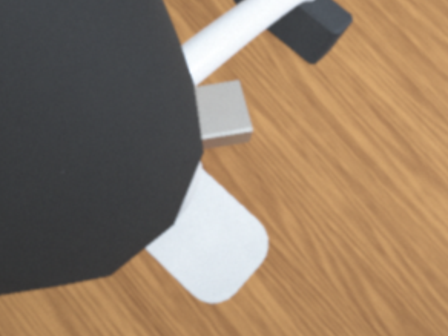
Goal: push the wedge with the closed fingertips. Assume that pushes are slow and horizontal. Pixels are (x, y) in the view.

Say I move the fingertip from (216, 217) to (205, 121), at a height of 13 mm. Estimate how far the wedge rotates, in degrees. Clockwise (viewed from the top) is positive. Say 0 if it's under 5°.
52
